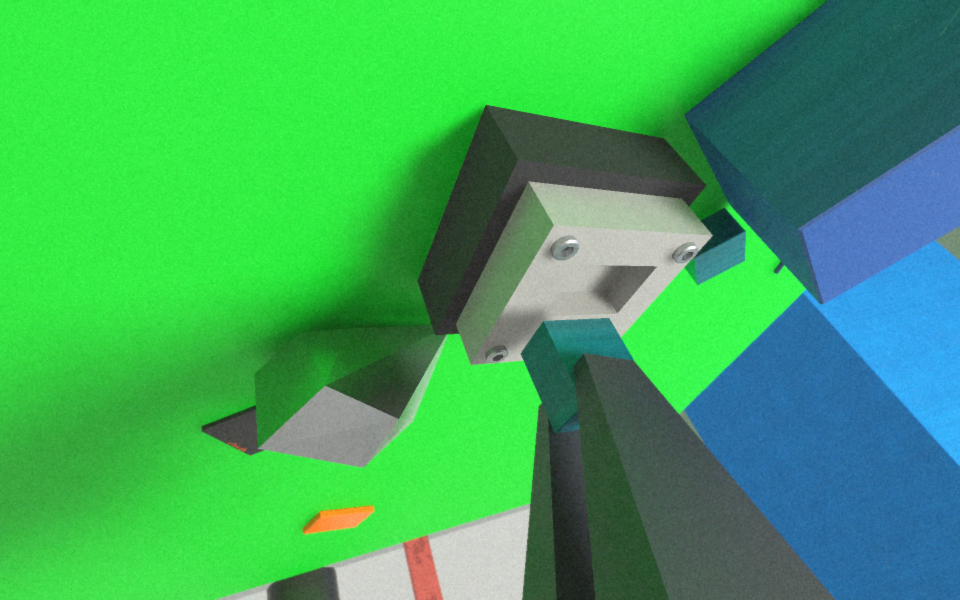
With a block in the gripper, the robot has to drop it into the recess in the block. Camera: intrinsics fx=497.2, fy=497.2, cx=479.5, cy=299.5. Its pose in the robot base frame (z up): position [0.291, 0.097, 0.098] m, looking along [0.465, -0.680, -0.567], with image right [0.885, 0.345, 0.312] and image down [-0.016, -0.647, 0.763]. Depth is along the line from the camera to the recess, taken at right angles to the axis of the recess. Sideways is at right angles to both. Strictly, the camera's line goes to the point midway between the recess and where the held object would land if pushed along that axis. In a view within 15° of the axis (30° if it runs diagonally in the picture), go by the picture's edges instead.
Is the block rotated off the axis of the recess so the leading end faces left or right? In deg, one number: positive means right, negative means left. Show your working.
Leading end at (564, 334)
10 mm back along its center line: (582, 370)
If it were straight, that would be at (582, 370)
The difference has a component of 0.0 px left
At about 4.44 px/mm, that's 0.0 / 4.44 = 0.0 mm
Its rear end leans asin(0.0 / 10) = 0° that way
Answer: 0

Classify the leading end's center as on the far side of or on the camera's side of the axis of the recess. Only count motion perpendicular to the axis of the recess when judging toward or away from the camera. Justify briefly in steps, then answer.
Leading end at (564, 334), recess at (599, 291)
Gap along the axis ≈ 9.4 mm
Pushed straight in, it lands at (549, 304)
Its miss has a component of 12.0 px towards the camera
Scale that way ≈ 2.0 px/mm
Offset = 12.0 / 2.0 = 6.0 mm
Answer: Camera's side

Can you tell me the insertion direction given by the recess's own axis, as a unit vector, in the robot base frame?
[0.00, 0.00, -1.00]

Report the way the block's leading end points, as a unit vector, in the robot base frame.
[0.00, 0.00, -1.00]

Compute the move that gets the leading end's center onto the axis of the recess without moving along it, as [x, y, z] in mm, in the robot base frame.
[13.0, 4.8, 0.0]

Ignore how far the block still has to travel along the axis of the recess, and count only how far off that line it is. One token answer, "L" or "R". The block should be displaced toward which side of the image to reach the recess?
R
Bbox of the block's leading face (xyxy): [519, 317, 608, 352]
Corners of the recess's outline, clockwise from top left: (577, 264), (657, 266), (617, 313), (541, 316)
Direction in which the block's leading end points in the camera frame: [-0.31, -0.76, 0.57]
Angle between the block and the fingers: 13 degrees
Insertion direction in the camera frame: [-0.31, -0.76, 0.57]
